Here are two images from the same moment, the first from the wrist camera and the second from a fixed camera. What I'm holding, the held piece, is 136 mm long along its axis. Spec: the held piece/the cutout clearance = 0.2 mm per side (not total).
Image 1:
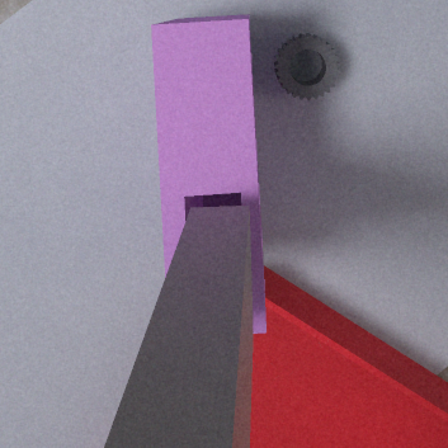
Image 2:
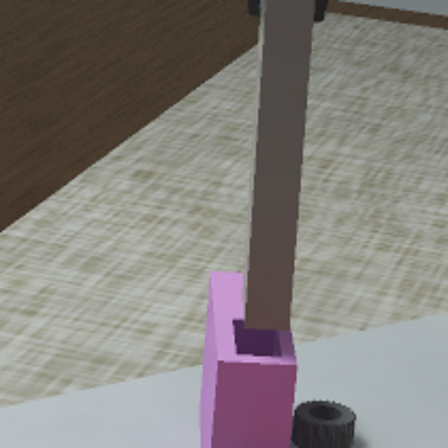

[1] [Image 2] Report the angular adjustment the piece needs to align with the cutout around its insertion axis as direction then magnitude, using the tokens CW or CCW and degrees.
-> CCW 2
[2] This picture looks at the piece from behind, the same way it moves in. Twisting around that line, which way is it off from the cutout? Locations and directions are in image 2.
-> Clockwise.
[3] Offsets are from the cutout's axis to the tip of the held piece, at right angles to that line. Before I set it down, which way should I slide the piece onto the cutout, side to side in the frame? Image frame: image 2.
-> Left
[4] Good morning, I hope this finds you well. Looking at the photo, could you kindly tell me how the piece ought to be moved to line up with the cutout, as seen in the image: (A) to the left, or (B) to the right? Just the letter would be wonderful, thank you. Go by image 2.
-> A
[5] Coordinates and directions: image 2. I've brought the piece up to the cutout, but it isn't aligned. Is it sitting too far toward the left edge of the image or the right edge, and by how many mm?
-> The right edge, 2.4 mm
